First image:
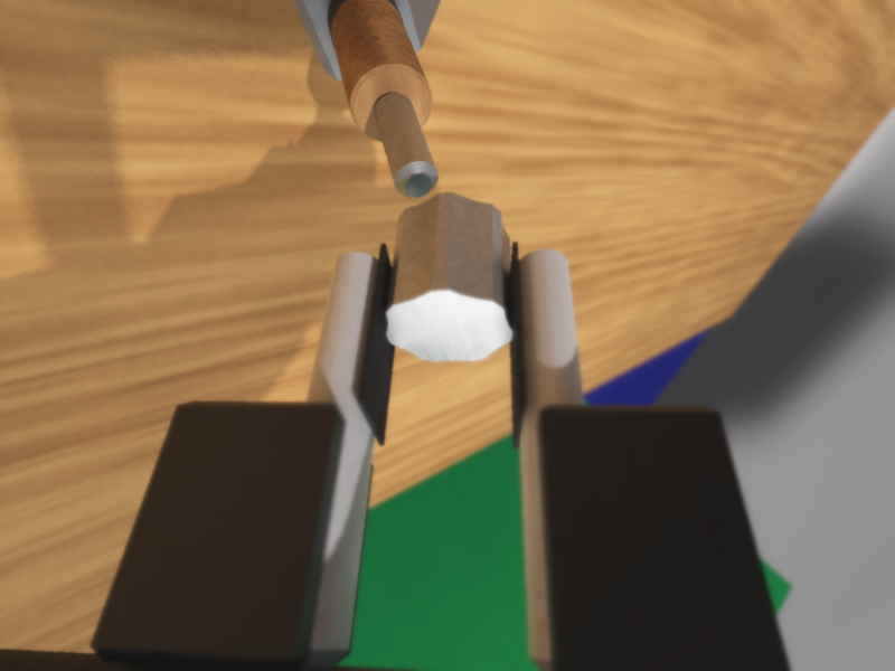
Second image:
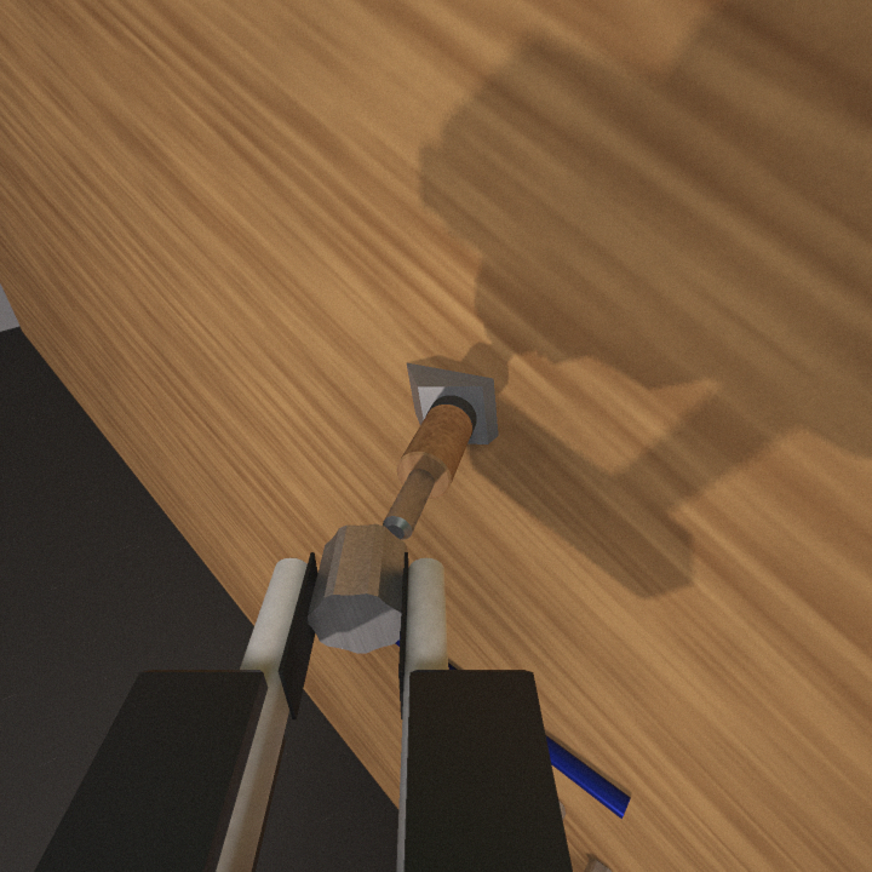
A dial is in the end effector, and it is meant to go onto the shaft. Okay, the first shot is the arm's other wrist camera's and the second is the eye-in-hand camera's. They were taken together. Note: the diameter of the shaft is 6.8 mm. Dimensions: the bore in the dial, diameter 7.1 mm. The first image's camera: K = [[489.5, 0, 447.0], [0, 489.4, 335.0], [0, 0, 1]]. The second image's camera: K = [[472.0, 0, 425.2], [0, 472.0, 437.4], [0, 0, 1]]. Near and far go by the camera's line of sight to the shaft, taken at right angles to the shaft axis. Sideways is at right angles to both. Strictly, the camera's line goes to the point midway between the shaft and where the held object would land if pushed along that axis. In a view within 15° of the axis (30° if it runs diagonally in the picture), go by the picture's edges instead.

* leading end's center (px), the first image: [452, 235]
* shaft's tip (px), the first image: [418, 186]
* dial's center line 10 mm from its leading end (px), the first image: [449, 290]
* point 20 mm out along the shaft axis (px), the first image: [452, 287]
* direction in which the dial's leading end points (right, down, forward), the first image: [0.04, -0.85, 0.53]
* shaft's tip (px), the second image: [395, 532]
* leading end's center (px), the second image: [366, 552]
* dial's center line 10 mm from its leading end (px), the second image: [360, 593]
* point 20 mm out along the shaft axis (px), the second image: [358, 606]
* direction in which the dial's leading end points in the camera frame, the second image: [0.00, -0.54, 0.84]
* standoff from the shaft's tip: 9.1 mm
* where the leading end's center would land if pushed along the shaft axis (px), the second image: [382, 522]
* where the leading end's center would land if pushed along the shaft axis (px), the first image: [437, 193]
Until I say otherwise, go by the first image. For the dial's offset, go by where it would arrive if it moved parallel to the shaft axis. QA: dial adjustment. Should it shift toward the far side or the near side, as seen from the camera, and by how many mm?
Near side, 2.7 mm
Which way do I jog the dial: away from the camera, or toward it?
toward
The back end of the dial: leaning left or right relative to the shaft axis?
left
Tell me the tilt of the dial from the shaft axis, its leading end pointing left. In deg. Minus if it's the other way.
-16
